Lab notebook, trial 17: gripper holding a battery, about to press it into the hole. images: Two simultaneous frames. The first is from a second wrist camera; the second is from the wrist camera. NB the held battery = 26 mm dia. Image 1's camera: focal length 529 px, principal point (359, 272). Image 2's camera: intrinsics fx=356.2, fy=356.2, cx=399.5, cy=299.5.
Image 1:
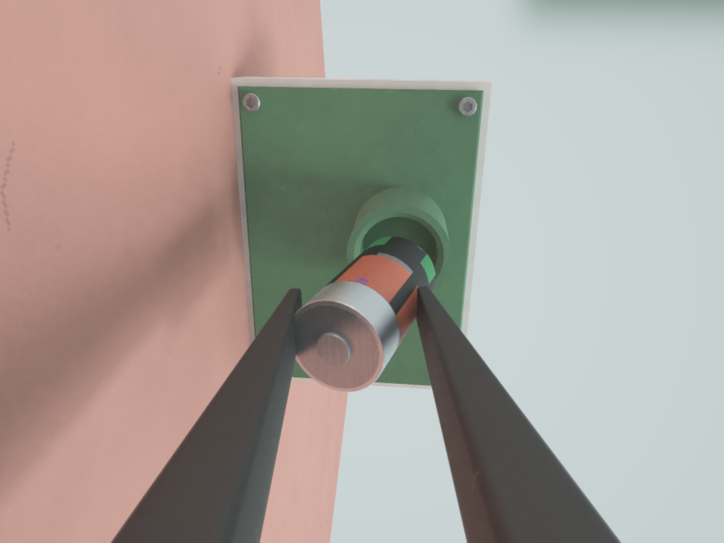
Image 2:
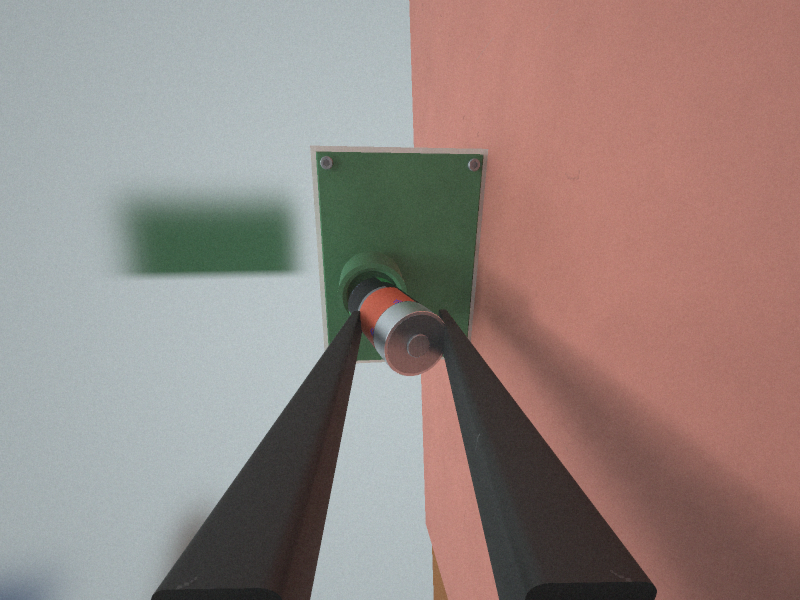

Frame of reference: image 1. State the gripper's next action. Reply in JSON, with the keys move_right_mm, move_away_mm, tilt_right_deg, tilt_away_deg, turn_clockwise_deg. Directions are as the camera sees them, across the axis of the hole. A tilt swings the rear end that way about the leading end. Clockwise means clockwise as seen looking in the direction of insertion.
{"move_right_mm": 0.0, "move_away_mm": -1.6, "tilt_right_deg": 17, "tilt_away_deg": -2, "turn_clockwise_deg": 0}
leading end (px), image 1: (397, 273)
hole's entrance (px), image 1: (398, 256)
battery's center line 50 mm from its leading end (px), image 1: (334, 348)
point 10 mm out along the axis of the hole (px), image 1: (397, 266)
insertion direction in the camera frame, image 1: [0.09, -0.37, 0.93]
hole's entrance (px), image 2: (372, 297)
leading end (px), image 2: (373, 303)
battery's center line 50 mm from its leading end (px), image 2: (417, 344)
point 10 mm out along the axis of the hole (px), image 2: (373, 304)
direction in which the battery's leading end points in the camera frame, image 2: [-0.38, -0.30, 0.87]
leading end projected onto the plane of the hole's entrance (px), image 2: (372, 294)
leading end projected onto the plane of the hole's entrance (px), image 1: (398, 260)

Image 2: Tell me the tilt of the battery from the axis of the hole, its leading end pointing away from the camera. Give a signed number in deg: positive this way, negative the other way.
0

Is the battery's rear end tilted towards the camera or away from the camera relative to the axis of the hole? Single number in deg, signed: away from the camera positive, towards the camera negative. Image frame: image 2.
0
